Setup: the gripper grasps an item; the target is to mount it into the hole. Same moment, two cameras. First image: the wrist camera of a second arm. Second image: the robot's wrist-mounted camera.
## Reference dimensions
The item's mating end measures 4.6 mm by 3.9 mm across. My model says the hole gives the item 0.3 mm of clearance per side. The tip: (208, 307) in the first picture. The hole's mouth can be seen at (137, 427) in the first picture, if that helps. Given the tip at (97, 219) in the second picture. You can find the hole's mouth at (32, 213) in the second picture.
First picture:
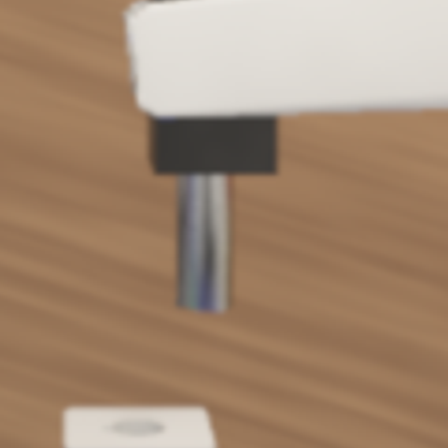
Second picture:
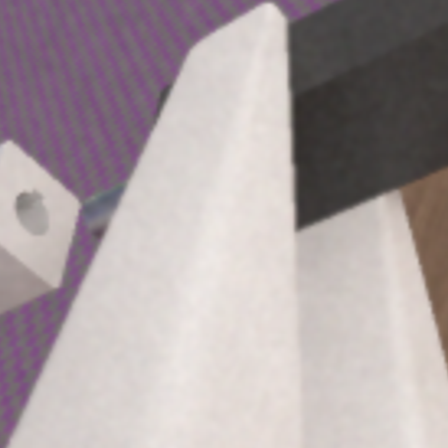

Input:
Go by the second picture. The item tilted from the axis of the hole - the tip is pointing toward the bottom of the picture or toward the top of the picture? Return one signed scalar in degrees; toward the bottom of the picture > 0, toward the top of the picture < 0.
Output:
-2

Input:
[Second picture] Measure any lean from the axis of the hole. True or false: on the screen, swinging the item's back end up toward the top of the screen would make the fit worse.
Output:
False

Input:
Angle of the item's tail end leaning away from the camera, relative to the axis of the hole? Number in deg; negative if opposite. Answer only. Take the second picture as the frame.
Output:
1

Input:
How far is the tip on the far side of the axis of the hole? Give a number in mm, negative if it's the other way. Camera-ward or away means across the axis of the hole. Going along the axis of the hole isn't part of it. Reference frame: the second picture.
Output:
-4.7
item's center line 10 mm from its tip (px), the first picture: (209, 182)
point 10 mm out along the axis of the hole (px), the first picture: (138, 307)
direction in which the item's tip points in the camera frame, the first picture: [0.00, 0.99, 0.11]
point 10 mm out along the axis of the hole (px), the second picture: (108, 173)
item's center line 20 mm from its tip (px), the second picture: (283, 133)
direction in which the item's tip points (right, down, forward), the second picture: [-0.81, 0.43, 0.39]
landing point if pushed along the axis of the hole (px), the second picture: (19, 258)
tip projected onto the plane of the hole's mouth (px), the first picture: (207, 427)
